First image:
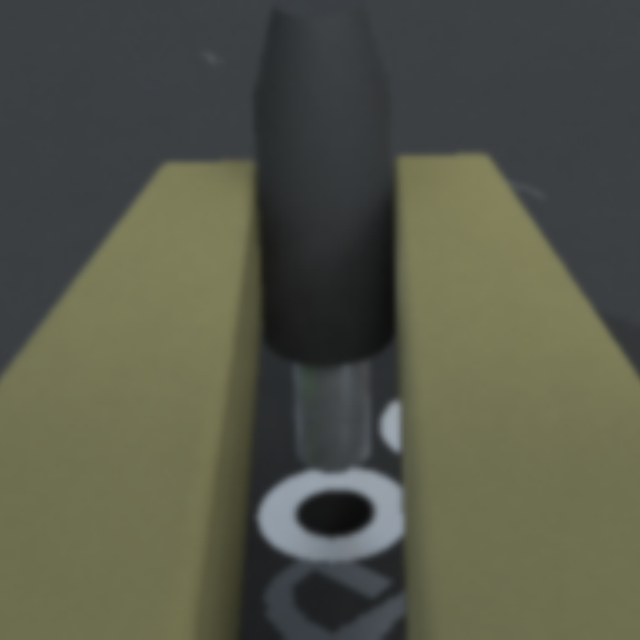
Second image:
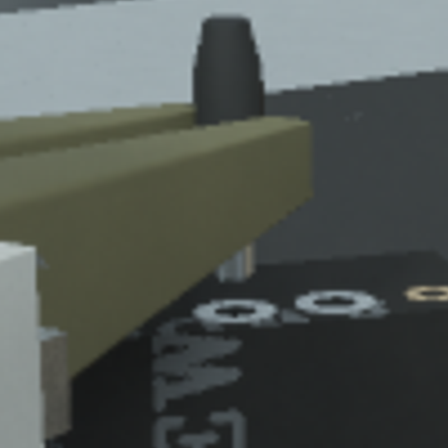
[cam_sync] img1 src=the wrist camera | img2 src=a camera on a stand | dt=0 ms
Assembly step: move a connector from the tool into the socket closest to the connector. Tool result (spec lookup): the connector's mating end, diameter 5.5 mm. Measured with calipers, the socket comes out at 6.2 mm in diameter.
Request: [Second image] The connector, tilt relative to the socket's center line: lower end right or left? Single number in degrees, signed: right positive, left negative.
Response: 0
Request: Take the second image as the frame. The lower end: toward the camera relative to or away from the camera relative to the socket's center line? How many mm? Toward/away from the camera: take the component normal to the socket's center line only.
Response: 0 mm
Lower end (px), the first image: [334, 458]
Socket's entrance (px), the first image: [335, 513]
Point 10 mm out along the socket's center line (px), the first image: [331, 399]
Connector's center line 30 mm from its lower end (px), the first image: [322, 94]
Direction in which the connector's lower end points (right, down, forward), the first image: [0.01, 0.95, 0.31]
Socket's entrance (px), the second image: [235, 311]
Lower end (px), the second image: [234, 278]
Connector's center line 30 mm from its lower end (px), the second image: [227, 70]
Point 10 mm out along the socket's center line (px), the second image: [233, 243]
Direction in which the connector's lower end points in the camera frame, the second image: [0.00, 0.96, 0.29]
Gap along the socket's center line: 5 mm
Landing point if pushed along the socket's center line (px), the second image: [235, 311]
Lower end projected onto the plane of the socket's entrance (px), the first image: [335, 514]
